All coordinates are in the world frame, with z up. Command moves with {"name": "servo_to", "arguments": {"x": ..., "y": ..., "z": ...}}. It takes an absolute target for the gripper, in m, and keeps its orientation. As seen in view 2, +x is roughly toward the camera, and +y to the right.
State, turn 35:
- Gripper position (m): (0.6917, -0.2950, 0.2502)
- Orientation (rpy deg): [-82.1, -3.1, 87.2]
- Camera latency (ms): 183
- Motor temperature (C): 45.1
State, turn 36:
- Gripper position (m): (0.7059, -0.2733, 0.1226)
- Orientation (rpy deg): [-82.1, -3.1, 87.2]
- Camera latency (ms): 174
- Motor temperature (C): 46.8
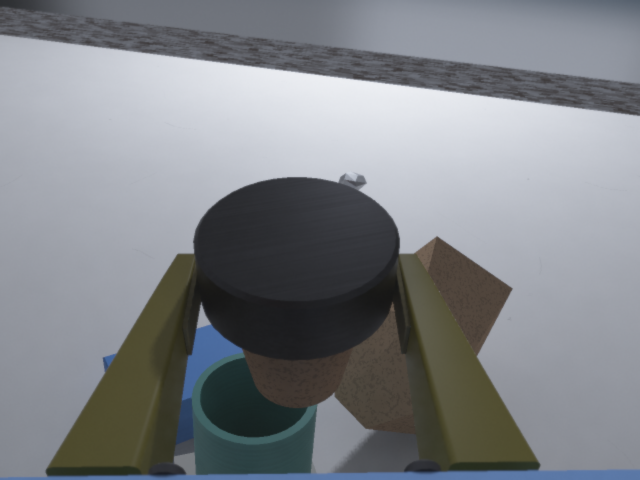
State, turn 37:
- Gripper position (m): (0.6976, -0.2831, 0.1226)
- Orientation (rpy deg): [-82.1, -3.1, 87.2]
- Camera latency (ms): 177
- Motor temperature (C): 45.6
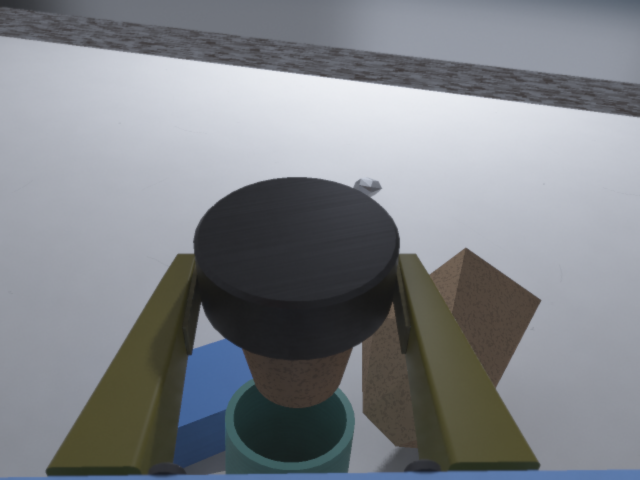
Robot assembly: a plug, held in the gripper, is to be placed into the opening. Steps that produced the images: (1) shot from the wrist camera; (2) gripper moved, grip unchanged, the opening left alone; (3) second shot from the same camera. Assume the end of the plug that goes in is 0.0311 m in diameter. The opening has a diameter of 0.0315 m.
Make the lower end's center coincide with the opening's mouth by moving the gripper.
{"name": "servo_to", "arguments": {"x": 0.6950, "y": -0.2840, "z": 0.1029}}
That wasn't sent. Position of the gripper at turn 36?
(0.7059, -0.2733, 0.1226)
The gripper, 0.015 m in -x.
{"name": "servo_to", "arguments": {"x": 0.6826, "y": -0.2831, "z": 0.1226}}
